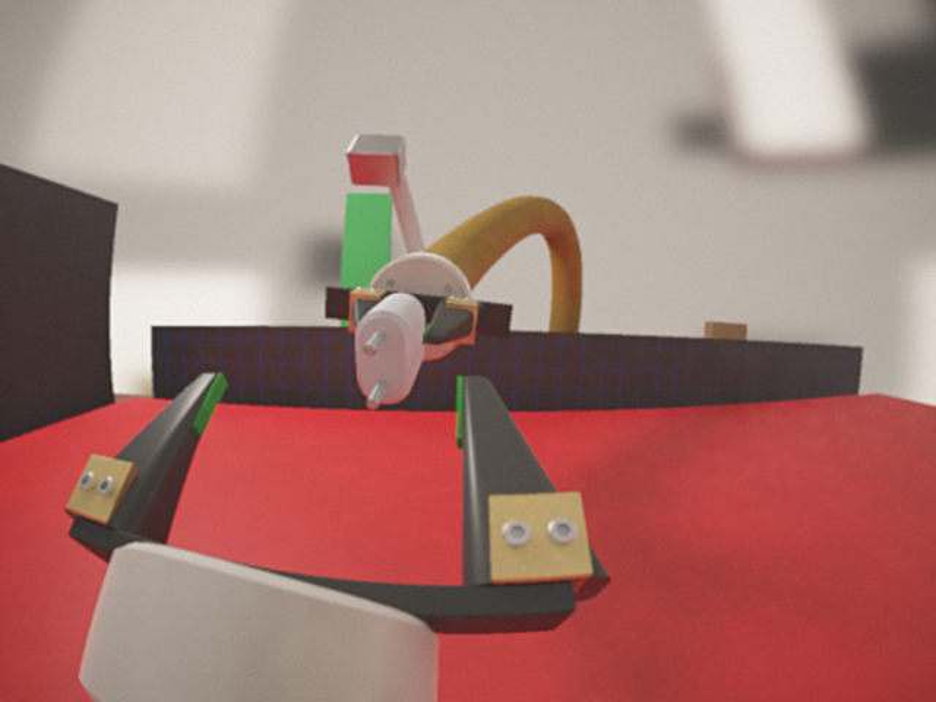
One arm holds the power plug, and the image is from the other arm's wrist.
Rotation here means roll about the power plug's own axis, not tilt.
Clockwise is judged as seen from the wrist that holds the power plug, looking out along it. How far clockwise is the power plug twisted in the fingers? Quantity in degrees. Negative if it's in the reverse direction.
+5

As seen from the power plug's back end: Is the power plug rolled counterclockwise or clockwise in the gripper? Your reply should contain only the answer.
clockwise

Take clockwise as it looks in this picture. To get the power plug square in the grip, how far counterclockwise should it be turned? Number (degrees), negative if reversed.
-5
